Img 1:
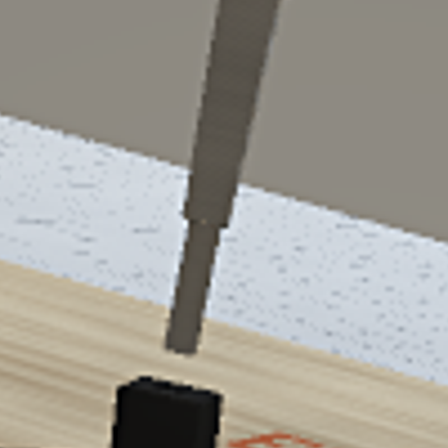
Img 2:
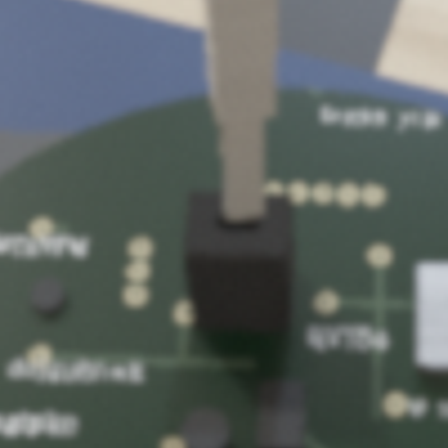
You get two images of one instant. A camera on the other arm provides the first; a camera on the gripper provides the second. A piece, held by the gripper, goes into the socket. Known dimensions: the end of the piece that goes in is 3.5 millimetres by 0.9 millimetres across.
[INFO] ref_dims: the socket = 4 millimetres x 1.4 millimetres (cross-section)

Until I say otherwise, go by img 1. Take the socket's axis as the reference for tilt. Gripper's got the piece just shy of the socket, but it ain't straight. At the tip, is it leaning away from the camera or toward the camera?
Toward
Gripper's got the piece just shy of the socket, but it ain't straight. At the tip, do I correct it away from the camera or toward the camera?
Away
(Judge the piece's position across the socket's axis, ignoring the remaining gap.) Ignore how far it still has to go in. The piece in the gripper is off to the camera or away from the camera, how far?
To the camera, 1.6 mm.
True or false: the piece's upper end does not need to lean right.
true
